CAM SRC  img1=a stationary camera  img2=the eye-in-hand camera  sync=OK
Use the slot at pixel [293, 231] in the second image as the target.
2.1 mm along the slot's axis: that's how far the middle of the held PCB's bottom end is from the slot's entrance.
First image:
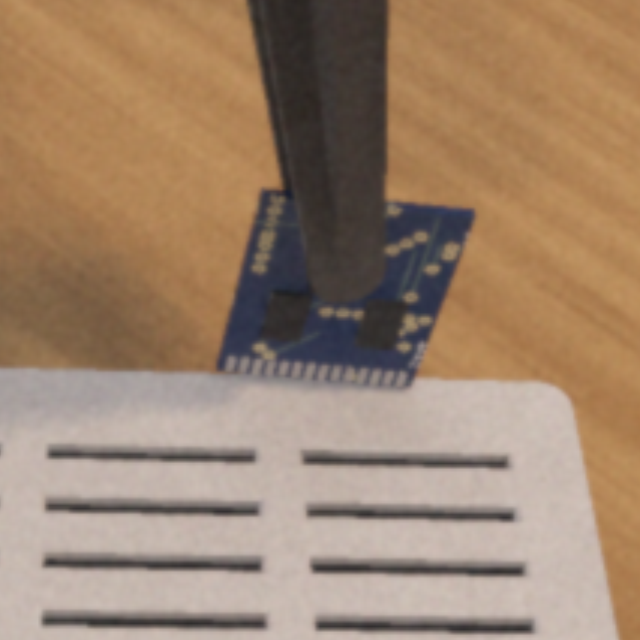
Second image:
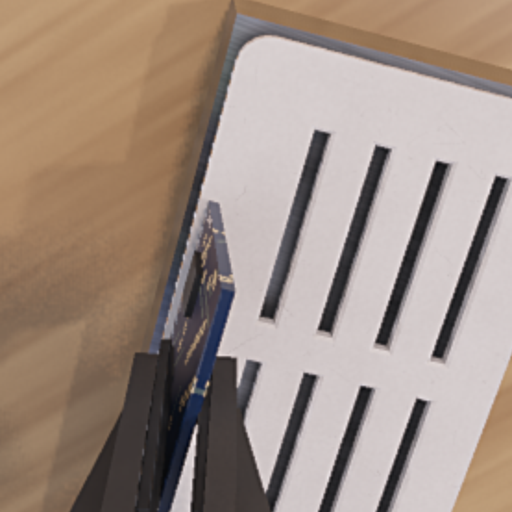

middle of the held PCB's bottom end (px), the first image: (313, 376)
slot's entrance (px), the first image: (405, 457)
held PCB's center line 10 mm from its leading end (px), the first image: (326, 335)
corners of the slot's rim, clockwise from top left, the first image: (301, 447), (507, 452), (510, 467), (302, 462)
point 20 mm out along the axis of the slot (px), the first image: (427, 373)
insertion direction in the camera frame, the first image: [-0.08, 0.69, 0.72]
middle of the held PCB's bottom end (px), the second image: (186, 296)
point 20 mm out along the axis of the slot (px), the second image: (307, 283)
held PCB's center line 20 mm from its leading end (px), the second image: (188, 348)
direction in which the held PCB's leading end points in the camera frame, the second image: [-0.06, -0.24, 0.97]
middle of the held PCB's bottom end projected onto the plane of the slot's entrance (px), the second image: (187, 290)
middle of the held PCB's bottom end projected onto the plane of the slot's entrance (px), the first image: (312, 384)
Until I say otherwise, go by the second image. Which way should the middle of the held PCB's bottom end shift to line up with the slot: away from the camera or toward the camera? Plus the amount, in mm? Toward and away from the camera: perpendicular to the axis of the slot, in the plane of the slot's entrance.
7.9 mm toward
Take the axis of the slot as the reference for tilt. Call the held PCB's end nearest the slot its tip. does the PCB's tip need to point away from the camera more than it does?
no
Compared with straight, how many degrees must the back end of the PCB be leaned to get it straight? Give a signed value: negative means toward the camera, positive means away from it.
+3.6°
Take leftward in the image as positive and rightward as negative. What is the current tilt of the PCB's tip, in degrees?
2.2°
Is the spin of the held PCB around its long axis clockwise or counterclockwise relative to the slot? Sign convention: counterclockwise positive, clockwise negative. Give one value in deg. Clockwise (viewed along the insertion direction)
-1.2
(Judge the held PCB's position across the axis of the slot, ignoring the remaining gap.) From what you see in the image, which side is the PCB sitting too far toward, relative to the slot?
The left
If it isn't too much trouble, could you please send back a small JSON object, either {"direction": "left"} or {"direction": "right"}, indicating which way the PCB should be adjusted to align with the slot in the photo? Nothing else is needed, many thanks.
{"direction": "right"}
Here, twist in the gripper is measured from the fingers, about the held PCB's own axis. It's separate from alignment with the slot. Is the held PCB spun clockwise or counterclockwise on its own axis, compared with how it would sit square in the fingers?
clockwise
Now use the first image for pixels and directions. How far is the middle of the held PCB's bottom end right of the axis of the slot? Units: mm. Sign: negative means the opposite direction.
-16.0
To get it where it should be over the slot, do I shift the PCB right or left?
right
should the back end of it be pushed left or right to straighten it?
left
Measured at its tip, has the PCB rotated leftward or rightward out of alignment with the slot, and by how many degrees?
Leftward, 4.2°
